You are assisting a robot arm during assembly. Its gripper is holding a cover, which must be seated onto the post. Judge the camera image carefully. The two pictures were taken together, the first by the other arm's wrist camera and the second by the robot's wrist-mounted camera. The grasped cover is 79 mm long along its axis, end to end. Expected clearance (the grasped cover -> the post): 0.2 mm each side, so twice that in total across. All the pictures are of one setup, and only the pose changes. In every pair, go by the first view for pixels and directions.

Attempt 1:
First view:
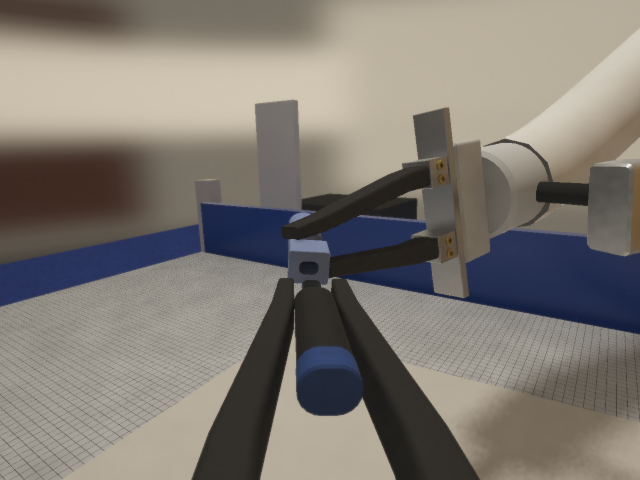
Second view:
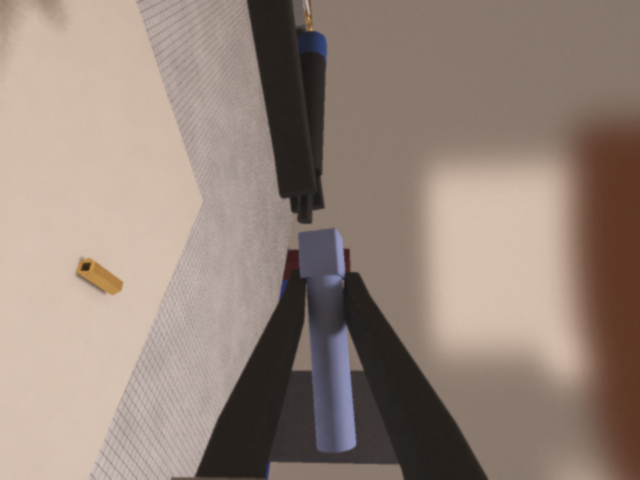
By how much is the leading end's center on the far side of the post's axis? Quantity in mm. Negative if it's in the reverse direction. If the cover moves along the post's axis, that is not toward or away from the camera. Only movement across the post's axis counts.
-6.7

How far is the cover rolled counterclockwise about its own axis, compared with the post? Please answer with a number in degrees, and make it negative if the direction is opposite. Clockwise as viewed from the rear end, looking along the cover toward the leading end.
3

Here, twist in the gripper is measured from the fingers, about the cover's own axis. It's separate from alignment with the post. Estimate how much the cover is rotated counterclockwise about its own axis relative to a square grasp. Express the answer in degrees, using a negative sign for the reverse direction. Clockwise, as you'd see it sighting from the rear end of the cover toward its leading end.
14

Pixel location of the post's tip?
(311, 286)

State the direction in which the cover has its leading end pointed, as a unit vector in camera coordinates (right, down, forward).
[0.07, 0.28, -0.96]

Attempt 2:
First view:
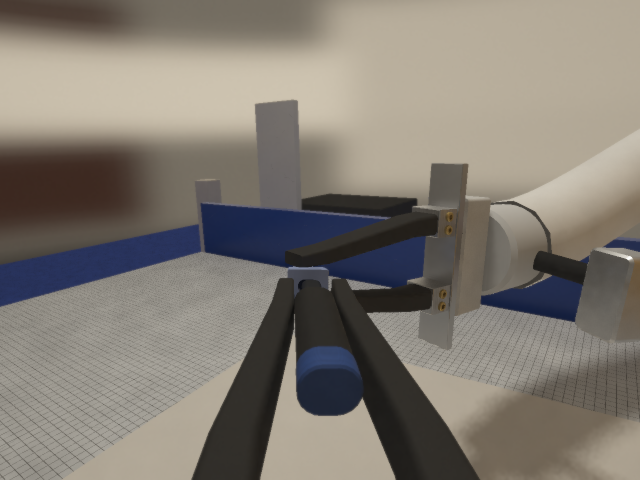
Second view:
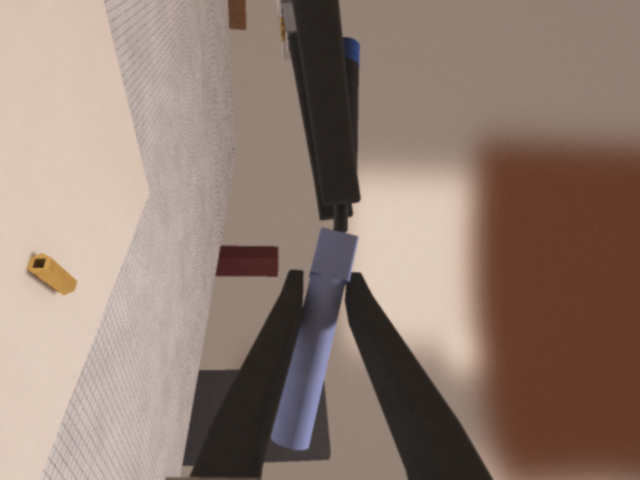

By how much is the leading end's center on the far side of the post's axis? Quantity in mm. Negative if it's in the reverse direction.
0.5

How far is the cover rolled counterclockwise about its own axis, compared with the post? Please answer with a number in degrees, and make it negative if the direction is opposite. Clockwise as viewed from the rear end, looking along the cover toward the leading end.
0

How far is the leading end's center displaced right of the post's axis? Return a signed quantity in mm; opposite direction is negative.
-1.4

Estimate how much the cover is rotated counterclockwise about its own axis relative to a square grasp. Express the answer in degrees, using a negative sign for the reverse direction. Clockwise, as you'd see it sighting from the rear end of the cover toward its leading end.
0

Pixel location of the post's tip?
(311, 286)

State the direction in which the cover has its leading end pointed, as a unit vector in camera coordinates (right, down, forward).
[0.07, -0.02, -1.00]
